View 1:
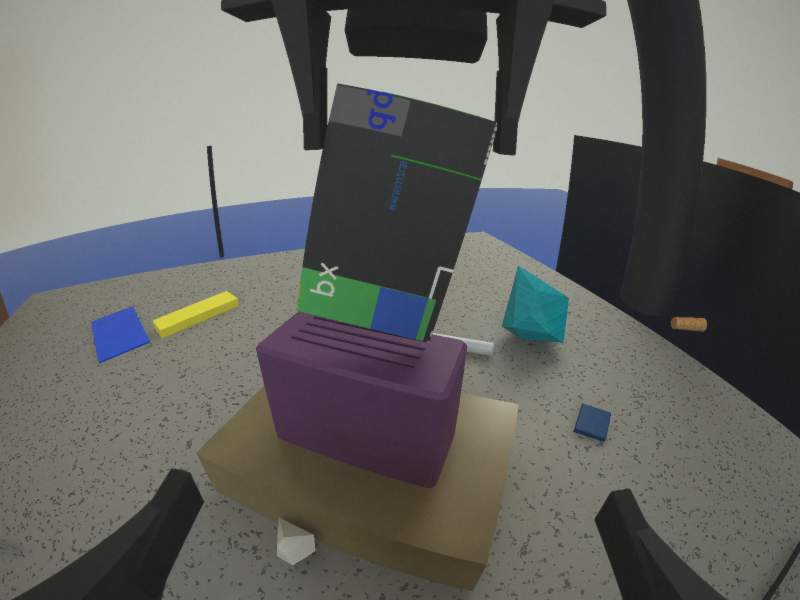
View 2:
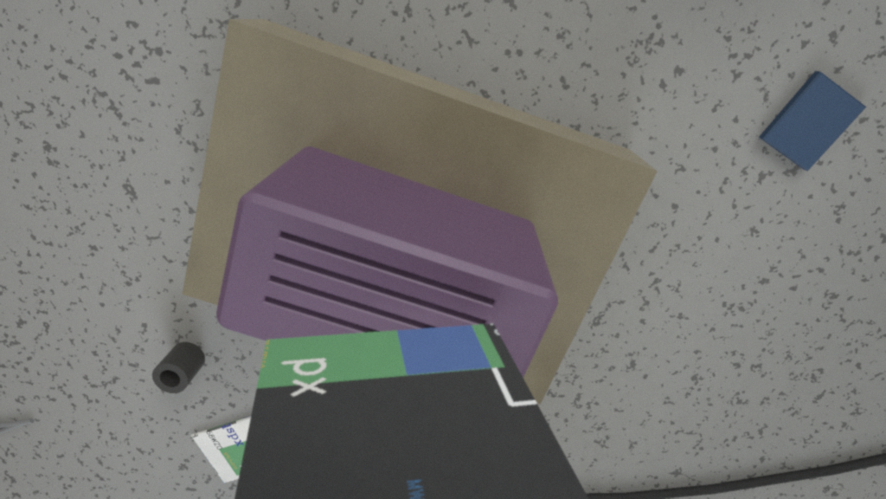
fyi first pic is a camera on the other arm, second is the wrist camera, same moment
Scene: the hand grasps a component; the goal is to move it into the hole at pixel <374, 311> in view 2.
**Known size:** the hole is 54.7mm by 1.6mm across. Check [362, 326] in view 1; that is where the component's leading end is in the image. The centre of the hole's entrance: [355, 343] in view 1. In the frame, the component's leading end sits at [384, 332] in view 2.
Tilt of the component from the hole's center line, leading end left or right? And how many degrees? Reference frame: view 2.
left, 12°

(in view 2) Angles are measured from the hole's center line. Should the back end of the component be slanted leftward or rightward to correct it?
It should be slanted leftward.

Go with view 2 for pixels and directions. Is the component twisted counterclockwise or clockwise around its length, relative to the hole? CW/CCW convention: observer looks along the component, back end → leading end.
counterclockwise

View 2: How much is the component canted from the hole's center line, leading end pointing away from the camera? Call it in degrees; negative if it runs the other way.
4

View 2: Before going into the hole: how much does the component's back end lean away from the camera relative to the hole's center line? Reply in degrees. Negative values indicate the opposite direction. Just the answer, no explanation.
-4

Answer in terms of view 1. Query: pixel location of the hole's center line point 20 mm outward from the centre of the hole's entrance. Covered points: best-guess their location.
[353, 298]

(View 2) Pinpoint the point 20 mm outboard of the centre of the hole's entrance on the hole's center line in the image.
[361, 355]

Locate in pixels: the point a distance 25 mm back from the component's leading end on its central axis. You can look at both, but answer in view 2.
[395, 396]

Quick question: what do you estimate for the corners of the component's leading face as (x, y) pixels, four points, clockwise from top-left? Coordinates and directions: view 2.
[272, 338], [487, 323], [487, 326], [272, 342]

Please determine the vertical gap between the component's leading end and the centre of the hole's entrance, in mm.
8.4 mm

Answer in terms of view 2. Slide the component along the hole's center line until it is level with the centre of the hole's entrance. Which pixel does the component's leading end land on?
[388, 315]

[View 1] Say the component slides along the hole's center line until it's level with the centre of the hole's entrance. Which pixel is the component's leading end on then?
[363, 344]
